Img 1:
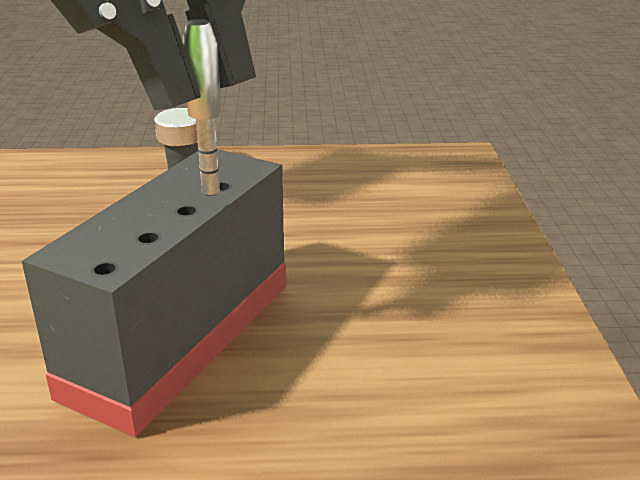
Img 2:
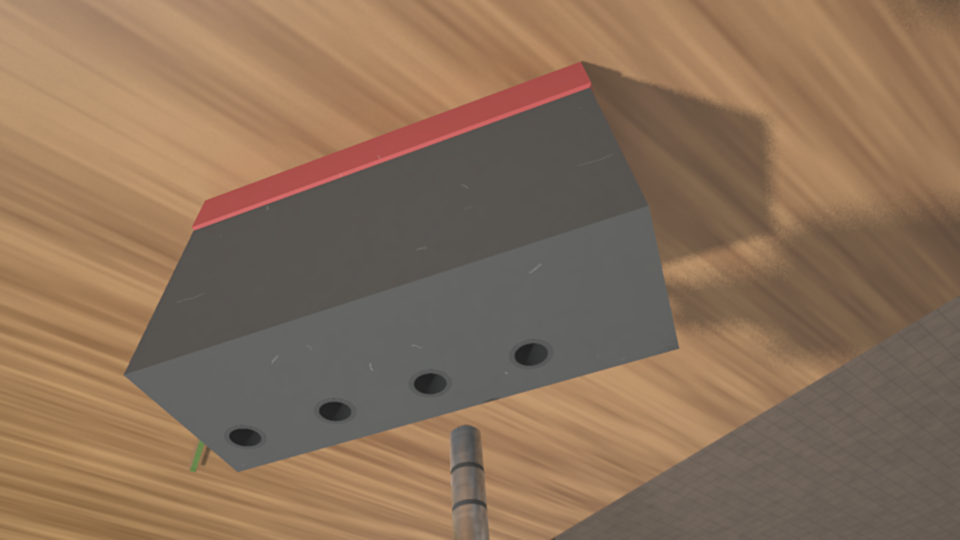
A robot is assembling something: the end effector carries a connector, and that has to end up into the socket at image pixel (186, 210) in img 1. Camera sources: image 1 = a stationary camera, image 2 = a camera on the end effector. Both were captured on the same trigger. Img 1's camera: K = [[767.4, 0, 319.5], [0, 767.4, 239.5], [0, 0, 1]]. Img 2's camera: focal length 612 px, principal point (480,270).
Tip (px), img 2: (465,431)
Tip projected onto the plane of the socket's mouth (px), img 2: (463,401)
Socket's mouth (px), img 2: (430,383)

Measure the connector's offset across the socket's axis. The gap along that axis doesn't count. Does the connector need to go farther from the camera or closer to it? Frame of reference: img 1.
Farther from the camera, by 2 mm.

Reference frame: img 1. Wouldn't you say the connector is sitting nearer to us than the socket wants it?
Yes
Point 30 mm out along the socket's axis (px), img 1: (179,133)
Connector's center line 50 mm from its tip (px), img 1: (200,54)
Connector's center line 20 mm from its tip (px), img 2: (470,526)

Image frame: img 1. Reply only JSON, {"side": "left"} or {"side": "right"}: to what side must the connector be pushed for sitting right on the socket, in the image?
{"side": "left"}
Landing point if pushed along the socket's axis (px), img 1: (212,211)
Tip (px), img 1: (211,193)
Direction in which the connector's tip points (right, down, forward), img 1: [-0.01, 0.86, 0.52]
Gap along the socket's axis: 7 mm
